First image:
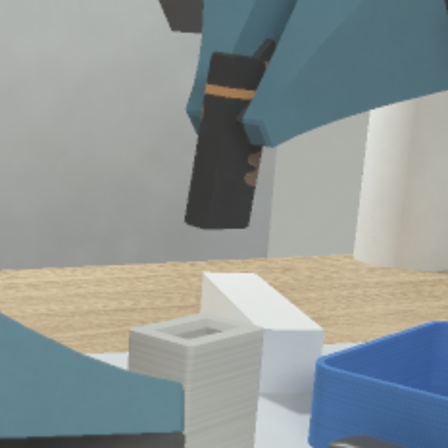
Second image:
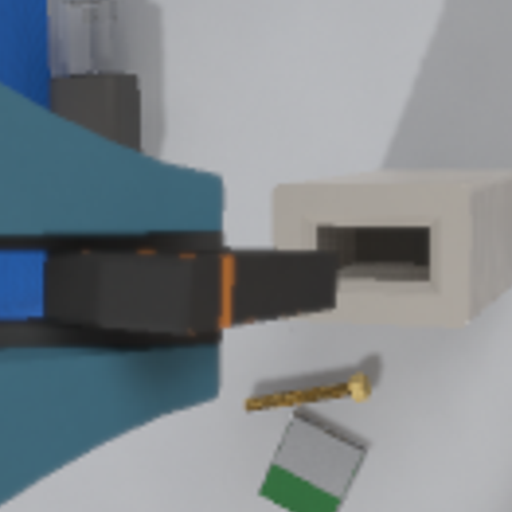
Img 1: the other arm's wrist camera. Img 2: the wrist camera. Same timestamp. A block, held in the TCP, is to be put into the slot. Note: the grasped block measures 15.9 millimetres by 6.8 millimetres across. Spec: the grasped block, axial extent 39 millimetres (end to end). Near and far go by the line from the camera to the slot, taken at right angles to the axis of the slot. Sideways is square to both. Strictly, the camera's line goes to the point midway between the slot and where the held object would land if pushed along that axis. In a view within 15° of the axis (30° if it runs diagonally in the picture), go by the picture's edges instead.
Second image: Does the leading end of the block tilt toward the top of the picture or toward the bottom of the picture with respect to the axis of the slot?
Down

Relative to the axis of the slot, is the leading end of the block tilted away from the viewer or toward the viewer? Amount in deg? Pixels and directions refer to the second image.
Toward, 1 degree

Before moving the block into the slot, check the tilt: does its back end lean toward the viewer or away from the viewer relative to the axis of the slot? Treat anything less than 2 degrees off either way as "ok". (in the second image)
ok

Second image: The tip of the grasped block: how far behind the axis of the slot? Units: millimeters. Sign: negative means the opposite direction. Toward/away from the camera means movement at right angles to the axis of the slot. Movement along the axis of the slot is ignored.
4

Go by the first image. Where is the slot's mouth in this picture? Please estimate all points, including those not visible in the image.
(198, 328)

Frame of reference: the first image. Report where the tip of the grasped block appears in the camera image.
(216, 226)

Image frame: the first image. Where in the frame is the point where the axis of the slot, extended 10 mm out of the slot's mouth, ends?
(200, 287)

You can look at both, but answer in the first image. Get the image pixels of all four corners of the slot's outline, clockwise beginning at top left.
(162, 330), (207, 320), (232, 326), (187, 337)

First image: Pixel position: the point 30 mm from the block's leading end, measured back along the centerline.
(238, 95)

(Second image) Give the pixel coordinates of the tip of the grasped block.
(277, 277)

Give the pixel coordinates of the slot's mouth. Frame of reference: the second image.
(368, 254)

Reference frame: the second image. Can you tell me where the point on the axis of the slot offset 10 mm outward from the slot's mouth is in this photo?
(348, 262)

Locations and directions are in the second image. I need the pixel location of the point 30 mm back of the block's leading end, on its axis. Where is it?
(157, 287)

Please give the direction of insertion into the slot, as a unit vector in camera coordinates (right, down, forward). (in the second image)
[0.44, -0.05, 0.90]

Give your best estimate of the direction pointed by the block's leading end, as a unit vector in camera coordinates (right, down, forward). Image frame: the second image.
[0.48, 0.03, 0.87]

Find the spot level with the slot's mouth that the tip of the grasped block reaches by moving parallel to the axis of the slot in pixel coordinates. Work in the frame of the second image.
(337, 256)

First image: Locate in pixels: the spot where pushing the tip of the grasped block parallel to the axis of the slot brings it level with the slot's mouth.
(209, 325)

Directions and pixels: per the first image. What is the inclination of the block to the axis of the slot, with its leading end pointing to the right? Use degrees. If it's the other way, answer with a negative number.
-6

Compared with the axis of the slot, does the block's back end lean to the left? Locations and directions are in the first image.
No
